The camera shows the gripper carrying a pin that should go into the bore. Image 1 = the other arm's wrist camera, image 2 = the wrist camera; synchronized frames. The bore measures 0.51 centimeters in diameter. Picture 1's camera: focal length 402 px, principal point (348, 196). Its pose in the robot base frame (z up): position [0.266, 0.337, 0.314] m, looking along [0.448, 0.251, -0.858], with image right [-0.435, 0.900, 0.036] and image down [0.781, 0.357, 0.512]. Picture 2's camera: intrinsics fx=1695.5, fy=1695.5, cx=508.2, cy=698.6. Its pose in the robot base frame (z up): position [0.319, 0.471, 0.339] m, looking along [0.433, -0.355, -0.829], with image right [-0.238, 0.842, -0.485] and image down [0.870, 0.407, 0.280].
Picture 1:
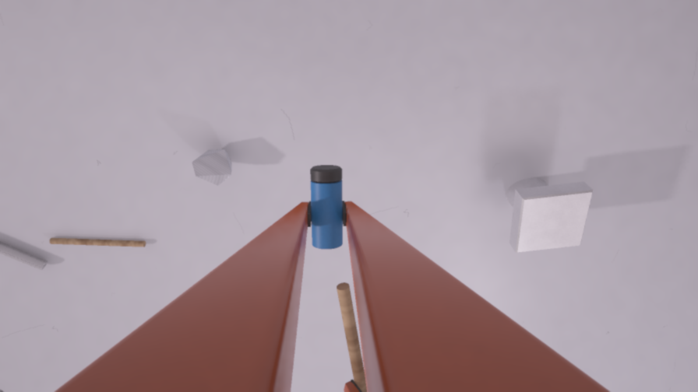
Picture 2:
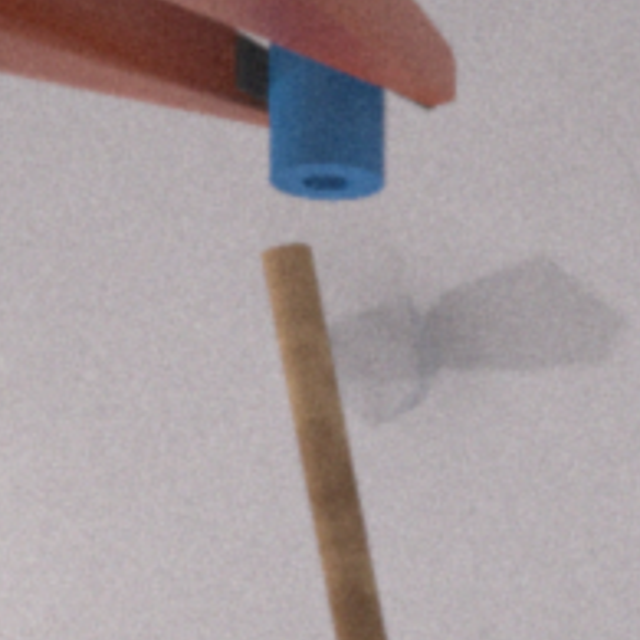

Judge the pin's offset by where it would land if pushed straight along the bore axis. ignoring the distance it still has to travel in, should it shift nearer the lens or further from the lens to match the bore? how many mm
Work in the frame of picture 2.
further from the lens, 14 mm

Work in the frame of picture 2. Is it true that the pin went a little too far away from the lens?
No
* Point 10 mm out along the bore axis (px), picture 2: (326, 282)
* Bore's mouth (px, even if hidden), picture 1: (327, 243)
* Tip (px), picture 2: (286, 251)
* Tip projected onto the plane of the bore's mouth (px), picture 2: (287, 132)

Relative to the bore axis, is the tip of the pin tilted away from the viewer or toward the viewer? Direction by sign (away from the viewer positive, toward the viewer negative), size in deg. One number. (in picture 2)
-1

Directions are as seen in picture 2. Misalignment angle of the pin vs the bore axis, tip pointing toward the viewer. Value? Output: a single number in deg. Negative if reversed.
1
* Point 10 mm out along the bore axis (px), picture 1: (327, 268)
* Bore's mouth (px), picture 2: (326, 183)

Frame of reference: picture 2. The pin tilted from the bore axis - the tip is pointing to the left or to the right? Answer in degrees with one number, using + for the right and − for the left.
-11
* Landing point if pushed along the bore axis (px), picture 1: (342, 257)
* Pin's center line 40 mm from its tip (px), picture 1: (358, 372)
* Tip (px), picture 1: (342, 286)
